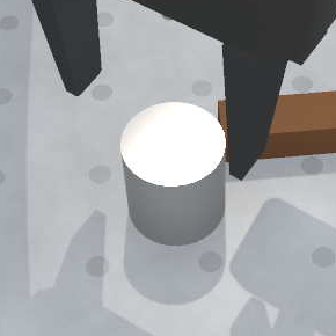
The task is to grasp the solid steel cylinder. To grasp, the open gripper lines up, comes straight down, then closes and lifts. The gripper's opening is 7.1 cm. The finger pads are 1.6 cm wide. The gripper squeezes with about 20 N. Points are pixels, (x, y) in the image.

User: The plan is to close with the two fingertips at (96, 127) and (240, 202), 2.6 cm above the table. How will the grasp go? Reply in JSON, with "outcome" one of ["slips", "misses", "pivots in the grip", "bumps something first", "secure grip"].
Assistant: {"outcome": "secure grip"}
